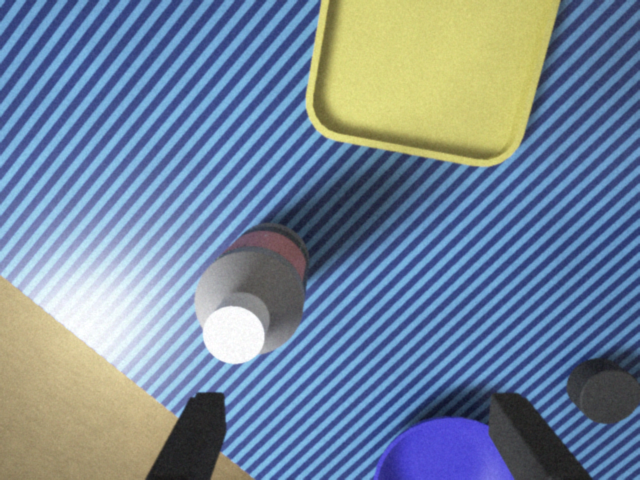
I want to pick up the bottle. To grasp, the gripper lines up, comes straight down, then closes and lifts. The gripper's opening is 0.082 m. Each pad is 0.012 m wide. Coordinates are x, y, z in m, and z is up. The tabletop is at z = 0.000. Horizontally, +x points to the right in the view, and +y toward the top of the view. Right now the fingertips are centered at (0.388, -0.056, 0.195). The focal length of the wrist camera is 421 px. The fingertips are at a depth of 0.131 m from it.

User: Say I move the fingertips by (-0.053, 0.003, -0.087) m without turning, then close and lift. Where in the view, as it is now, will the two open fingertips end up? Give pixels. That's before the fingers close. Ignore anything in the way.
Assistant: (162, 304) and (321, 304)

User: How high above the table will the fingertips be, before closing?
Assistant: 0.108 m

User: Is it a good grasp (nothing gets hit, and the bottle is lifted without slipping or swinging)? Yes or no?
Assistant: Yes

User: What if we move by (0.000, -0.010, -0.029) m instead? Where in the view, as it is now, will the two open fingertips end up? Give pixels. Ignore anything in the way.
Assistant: (244, 391) and (458, 391)

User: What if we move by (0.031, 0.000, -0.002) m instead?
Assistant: (323, 409) and (583, 410)

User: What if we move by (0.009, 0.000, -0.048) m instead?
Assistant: (273, 345) and (467, 345)

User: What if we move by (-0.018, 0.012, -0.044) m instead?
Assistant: (204, 322) and (405, 322)
